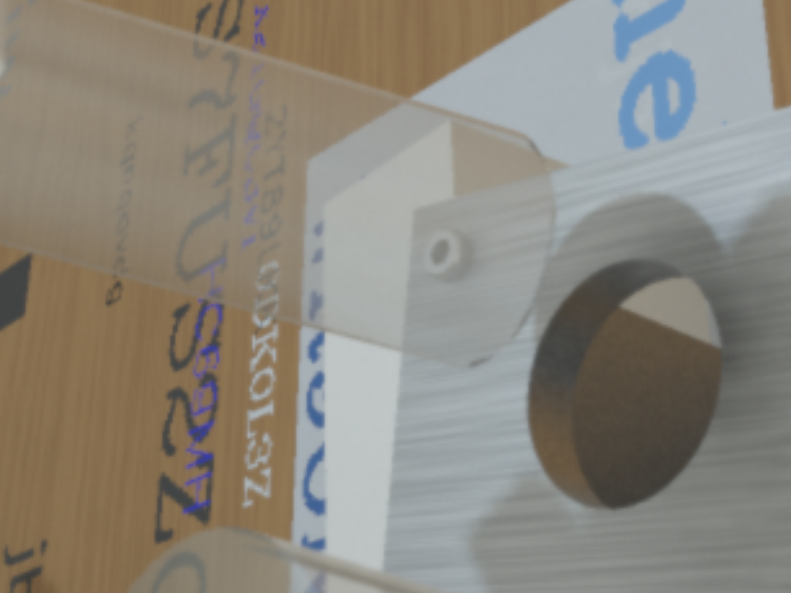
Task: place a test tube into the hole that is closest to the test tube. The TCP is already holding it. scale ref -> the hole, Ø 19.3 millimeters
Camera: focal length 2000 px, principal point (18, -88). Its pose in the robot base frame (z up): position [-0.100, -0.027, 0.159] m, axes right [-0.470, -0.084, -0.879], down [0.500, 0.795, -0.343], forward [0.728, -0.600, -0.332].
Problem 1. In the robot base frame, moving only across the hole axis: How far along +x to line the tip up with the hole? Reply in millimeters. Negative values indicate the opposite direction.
-2
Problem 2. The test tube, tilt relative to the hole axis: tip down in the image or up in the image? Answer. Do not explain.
Up
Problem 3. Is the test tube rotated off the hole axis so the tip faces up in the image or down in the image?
Up
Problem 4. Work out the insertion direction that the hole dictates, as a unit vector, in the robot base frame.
[0.09, -0.02, -1.00]
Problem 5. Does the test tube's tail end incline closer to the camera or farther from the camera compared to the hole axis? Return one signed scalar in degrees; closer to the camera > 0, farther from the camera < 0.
-12
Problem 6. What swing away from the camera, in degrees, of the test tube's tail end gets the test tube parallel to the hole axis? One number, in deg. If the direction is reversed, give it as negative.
-12
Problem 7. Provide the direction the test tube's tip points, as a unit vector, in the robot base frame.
[-0.13, 0.02, -0.99]
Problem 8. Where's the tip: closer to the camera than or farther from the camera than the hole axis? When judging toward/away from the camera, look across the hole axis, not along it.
Farther
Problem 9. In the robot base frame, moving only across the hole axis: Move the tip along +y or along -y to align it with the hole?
+y
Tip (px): (495, 250)
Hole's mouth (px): (619, 381)
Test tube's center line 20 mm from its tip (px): (259, 183)
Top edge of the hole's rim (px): (663, 262)
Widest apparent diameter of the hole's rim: 255 px
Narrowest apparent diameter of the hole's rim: 188 px
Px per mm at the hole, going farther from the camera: 9.8
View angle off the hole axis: 46°
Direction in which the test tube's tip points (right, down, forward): [0.93, 0.29, 0.22]
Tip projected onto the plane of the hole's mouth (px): (593, 291)
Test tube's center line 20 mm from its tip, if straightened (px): (292, 166)
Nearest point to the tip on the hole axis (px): (518, 341)
